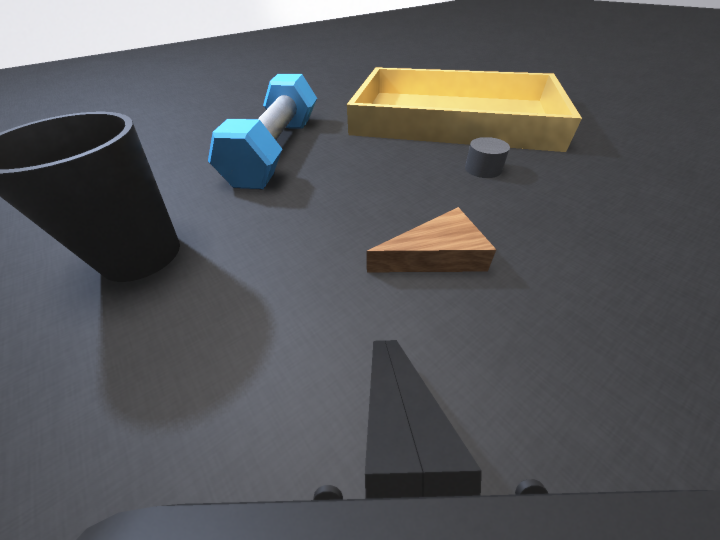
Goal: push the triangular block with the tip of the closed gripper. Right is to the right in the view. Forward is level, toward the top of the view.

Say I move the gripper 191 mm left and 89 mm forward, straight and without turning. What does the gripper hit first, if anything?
The cup

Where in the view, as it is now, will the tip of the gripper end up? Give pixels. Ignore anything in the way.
(107, 235)

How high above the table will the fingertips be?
11 mm
